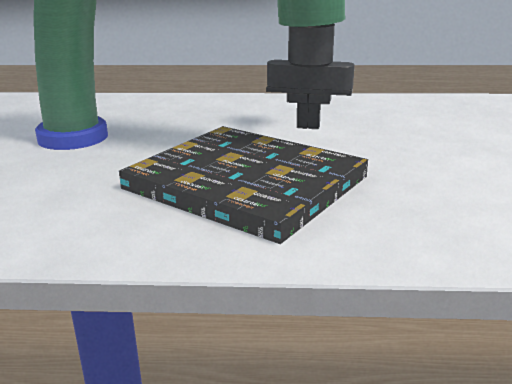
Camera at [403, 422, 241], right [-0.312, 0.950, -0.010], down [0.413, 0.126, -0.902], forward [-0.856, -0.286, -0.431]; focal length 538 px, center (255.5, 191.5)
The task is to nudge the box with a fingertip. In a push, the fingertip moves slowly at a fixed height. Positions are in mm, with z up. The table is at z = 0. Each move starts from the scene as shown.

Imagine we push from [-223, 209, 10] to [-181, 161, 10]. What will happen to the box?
It slides, and turns counterclockwise by about 15° (seen from above).

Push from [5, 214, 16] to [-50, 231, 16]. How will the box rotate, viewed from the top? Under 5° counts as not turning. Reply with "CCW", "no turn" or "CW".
no turn

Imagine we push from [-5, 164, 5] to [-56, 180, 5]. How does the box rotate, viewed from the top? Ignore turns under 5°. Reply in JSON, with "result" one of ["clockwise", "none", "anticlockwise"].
{"result": "clockwise"}
